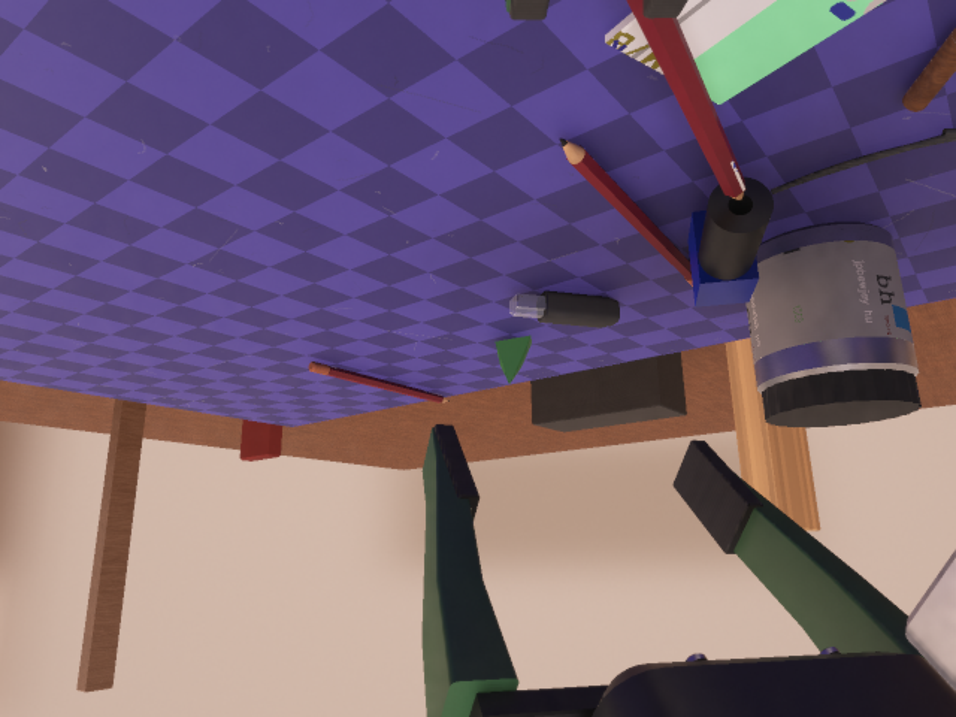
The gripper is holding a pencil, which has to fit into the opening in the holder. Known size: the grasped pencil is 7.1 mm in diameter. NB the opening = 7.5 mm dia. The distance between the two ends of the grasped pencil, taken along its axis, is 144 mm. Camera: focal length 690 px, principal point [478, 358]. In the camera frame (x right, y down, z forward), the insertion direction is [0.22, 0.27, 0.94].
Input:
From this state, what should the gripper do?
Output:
Swing the pencil's back end 15 deg right and 9 deg farther from the camera, pivoting on its leading end. Move the pencil 0.9 mm closer to the camera. Then push it straight in.
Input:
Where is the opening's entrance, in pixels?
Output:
[740, 204]
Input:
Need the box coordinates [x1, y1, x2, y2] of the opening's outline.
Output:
[728, 194, 752, 215]
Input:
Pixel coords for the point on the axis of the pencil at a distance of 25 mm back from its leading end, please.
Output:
[725, 168]
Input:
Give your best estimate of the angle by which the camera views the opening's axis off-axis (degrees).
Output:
28
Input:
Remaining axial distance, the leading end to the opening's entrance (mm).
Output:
1.2 mm
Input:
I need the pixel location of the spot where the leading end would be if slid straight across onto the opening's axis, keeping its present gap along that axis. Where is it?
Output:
[740, 203]
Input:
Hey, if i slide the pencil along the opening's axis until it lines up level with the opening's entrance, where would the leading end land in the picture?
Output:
[740, 201]
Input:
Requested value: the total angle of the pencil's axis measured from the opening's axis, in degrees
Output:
17
